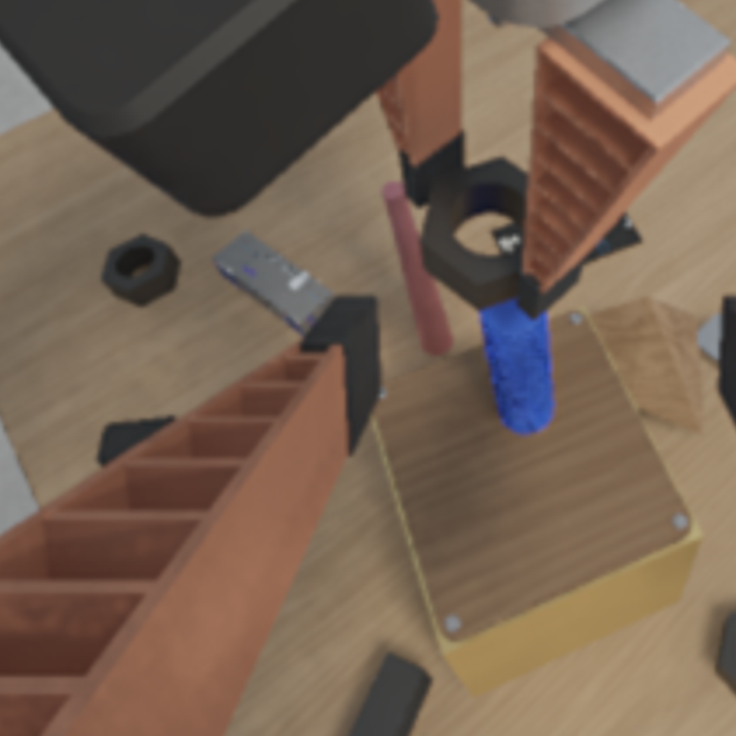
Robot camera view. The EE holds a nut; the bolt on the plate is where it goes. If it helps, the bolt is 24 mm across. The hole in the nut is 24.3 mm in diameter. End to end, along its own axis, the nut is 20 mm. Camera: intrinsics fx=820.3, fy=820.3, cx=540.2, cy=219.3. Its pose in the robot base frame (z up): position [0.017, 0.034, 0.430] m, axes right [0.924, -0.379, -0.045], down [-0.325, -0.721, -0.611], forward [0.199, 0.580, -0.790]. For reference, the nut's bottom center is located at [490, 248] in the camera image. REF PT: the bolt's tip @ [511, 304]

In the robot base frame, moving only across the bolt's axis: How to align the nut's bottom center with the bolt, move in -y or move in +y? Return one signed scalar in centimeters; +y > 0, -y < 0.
-0.51
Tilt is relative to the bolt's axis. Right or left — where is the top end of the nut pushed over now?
It is pushed over to the right.
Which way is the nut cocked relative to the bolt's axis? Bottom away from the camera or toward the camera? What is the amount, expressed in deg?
Away, 10°
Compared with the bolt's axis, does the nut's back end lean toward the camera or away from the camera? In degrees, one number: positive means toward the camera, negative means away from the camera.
10
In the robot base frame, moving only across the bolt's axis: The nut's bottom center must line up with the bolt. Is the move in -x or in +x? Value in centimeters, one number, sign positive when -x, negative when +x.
-0.32
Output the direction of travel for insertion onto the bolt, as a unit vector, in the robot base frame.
[0.00, 0.00, -1.00]
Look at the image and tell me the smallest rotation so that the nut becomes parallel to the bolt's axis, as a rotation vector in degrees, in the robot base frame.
[-11, -2, 0]
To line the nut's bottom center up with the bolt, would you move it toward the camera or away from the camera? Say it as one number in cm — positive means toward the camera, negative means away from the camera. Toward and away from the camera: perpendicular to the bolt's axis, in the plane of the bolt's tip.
0.42
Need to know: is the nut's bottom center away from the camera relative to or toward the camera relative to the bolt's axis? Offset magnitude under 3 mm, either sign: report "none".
Away
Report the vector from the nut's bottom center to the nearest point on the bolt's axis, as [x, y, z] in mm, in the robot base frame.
[3.2, -5.1, 0.0]
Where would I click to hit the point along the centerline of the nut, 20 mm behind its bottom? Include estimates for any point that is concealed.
[490, 218]
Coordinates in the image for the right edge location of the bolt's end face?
[543, 299]
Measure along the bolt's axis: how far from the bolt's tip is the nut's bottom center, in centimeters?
2.82 cm
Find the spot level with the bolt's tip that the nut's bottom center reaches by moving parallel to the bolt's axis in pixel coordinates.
[497, 296]
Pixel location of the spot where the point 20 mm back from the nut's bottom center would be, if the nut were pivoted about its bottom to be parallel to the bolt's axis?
[484, 209]
